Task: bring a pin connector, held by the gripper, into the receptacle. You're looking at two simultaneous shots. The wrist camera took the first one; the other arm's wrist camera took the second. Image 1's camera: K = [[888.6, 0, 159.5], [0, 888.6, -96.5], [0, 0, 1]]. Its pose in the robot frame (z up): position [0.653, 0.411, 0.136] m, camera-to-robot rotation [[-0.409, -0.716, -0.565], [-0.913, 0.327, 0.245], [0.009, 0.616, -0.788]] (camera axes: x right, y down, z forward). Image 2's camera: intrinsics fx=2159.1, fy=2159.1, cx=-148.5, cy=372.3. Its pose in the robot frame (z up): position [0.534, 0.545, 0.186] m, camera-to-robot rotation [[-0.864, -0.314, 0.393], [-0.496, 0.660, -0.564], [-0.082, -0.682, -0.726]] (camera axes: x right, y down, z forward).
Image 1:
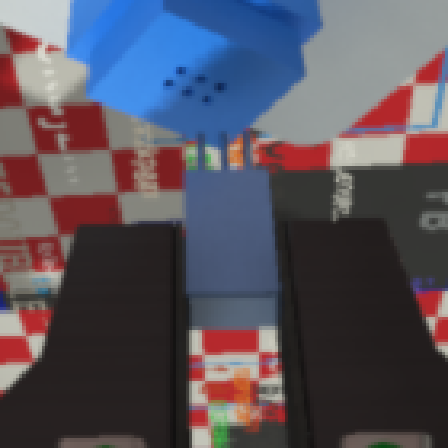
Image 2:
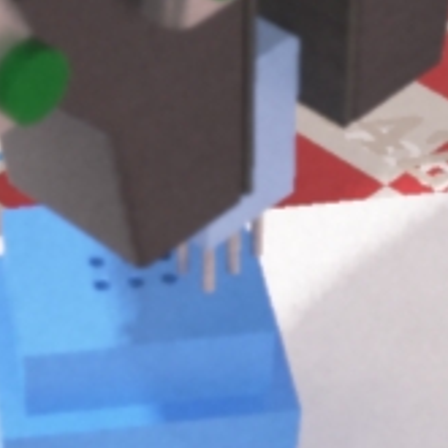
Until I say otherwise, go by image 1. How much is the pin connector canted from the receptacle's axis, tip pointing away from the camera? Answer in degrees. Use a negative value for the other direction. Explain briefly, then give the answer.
If it were straight, the pin connector would be seen about 53° from end-on
It's seen about 51° from end-on
Its rear end leans 53 - 51 = 2° toward the camera, so its tip points away from the camera
Final answer: 2
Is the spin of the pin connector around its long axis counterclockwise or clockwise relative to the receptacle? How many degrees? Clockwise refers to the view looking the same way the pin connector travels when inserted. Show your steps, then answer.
Across its tip, its midline runs from (197, 143) to (249, 141)
Matched to the receptacle, that would run from (202, 132) to (244, 151)
So it's rolled about 36° counterclockwise
Final answer: counterclockwise, 36 degrees
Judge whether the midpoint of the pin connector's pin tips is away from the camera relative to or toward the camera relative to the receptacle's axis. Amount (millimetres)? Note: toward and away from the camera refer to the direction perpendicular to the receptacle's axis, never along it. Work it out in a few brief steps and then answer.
Image 1: tip at (223, 142), receptacle at (195, 86)
Image 2: tip at (219, 261), receptacle at (133, 268)
Let g be the gap along the axis, d the offset away from image 1's camera, and s the offset to the right in image 1
s ≈ 2.7 mm
In image 1 it looks 6.2 mm out along the axis: 0.76 g + 0.65 d - 0.01 s = 6.2
In image 2 it looks 0.6 mm out along the axis: 0.72 g - 0.48 d + 0.5 s = 0.6
Solving: g = 3.0 mm, d = 6.1 mm
Final answer: away, 6.1 mm
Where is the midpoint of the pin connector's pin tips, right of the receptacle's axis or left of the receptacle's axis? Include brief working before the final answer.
Tip at (223, 142), receptacle at (195, 86)
Gap along the axis ≈ 3.0 mm
Pushed straight in, it lands at (221, 120)
Its miss has a component of 24.4 px right
Scale that way ≈ 8.96 px/mm
Offset = 24.4 / 8.96 = 2.7 mm
Final answer: right
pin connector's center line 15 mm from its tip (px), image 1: (230, 266)
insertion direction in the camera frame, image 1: [-0.01, -0.62, 0.79]
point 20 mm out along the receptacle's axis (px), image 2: (136, 60)
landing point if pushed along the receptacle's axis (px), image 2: (218, 291)
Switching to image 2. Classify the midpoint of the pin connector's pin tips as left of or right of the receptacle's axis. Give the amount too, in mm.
right, 6.4 mm
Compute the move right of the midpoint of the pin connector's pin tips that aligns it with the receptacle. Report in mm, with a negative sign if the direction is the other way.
-6.4
